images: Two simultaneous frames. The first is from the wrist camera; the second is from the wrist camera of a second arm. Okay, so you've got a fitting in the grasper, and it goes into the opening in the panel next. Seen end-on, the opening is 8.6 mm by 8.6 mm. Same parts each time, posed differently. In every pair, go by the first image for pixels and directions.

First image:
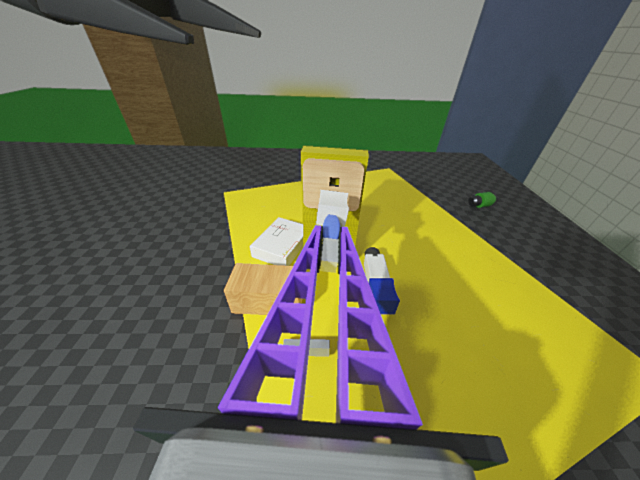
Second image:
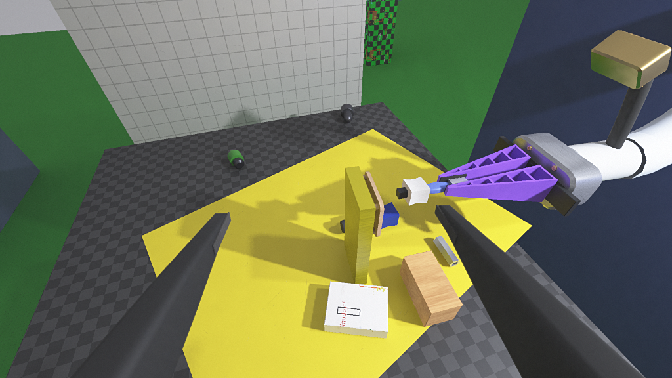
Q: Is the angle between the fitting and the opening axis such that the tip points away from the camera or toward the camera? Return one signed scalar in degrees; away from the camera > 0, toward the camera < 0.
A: -2
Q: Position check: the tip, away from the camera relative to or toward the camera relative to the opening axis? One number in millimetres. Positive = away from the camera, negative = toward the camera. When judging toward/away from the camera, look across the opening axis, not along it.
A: -1
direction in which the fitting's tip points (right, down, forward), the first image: [0.06, -0.66, 0.75]

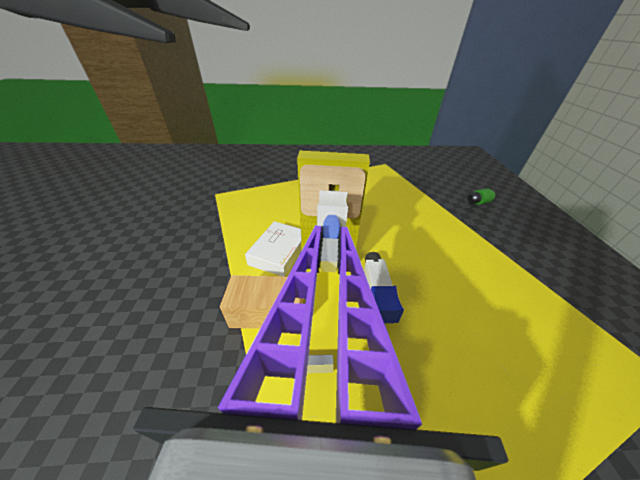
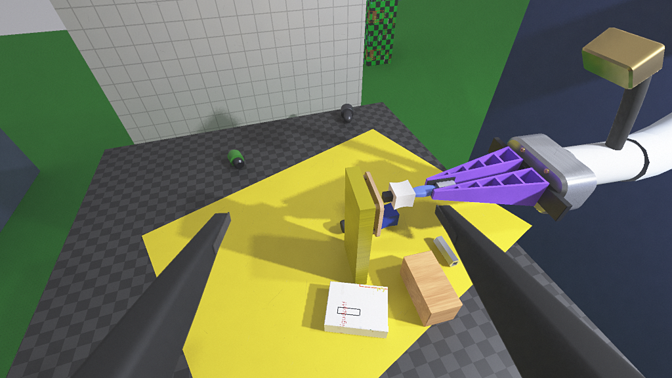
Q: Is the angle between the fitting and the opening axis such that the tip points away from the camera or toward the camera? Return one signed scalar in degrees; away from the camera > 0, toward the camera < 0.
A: 0
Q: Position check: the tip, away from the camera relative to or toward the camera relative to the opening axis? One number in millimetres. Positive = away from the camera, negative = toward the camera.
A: 0
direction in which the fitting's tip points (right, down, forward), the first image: [0.06, -0.66, 0.75]

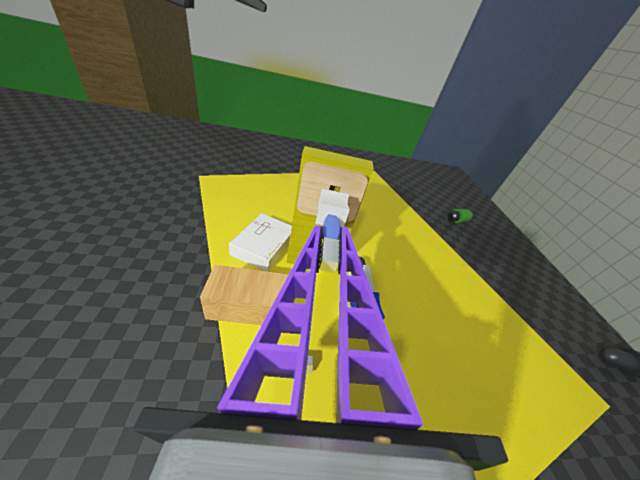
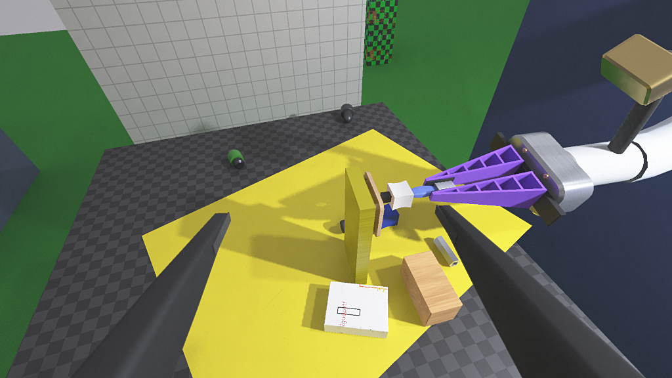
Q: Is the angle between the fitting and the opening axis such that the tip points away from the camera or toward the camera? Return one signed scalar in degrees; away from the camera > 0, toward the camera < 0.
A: 0
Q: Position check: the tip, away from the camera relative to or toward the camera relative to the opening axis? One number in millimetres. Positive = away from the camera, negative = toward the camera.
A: 0
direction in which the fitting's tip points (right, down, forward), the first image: [0.06, -0.66, 0.75]

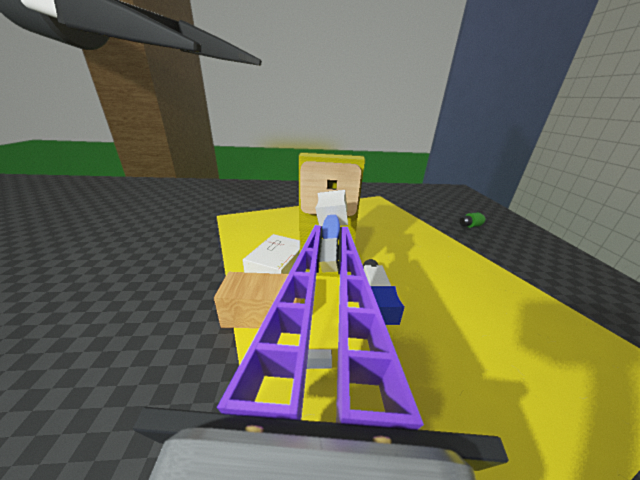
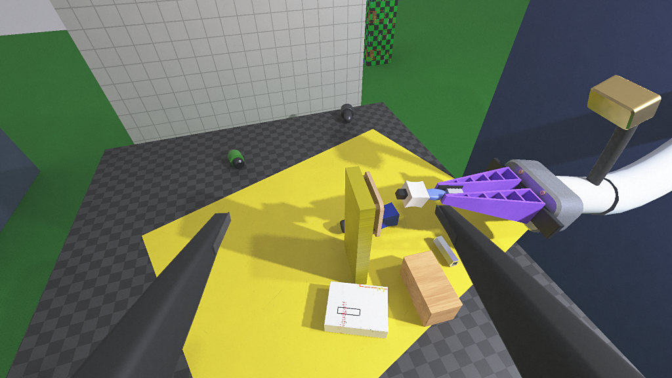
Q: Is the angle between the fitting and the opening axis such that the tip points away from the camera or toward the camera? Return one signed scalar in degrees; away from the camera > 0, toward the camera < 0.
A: -12
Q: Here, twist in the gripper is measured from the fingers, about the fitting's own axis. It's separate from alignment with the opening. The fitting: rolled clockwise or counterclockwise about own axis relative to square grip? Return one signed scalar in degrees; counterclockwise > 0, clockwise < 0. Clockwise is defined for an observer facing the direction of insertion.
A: 11
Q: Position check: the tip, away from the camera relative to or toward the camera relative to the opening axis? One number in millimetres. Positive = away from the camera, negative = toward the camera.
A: 0
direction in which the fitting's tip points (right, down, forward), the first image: [0.06, -0.66, 0.75]
